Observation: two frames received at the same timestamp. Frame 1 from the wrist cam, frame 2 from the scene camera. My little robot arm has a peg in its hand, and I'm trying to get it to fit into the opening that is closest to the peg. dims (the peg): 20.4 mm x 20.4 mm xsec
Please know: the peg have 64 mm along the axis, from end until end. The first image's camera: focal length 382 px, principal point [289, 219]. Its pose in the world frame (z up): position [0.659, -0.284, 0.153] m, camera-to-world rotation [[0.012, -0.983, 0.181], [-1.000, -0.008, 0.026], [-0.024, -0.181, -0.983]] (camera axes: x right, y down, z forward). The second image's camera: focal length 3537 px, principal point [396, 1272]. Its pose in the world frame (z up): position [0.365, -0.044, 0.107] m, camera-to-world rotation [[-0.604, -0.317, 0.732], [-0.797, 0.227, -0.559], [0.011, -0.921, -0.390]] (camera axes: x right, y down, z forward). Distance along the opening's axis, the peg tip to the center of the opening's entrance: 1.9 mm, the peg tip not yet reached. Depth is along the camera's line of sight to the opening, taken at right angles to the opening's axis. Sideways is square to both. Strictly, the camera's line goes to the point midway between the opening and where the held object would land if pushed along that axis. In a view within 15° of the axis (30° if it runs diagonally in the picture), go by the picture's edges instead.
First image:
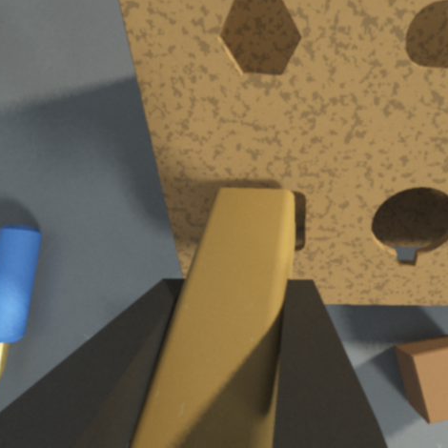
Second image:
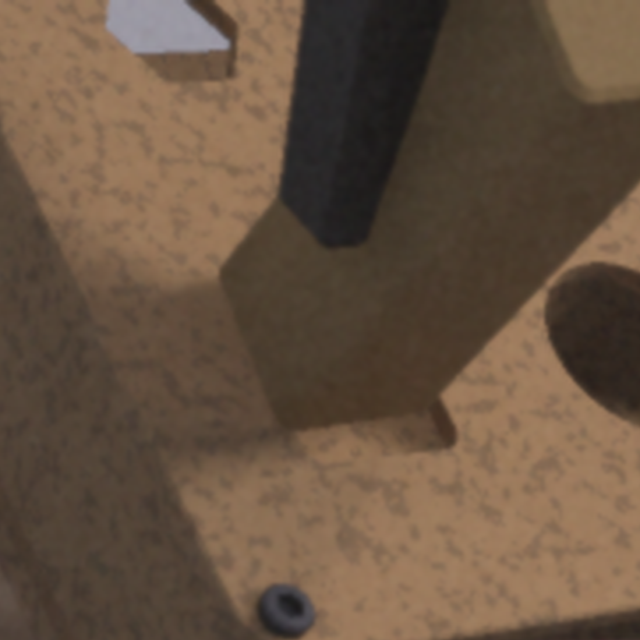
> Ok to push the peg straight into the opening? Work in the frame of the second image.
No. Swing the peg's tail end 5 degrees to the left and 8 degrees further from the camera, pivoting on its tip. Shift the peg 4.6 mm to the right. Then push it straight in.
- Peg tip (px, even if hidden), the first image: [257, 215]
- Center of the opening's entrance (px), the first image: [268, 222]
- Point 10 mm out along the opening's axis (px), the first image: [266, 245]
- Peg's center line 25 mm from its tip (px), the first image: [241, 291]
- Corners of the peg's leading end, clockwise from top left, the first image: [218, 187], [290, 190], [292, 240], [228, 238]
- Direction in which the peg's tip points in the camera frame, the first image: [0.08, -0.68, 0.72]
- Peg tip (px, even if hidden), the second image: [323, 340]
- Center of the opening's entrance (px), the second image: [350, 377]
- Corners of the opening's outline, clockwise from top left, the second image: [232, 306], [387, 292], [466, 446], [312, 465]
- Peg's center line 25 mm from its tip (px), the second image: [429, 216]
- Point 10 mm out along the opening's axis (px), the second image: [391, 318]
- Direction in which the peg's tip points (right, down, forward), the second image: [-0.45, 0.28, 0.85]
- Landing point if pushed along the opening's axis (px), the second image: [315, 351]
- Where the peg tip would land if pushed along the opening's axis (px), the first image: [258, 211]
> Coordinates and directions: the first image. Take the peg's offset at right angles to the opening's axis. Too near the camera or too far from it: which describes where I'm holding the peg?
Too near the camera.
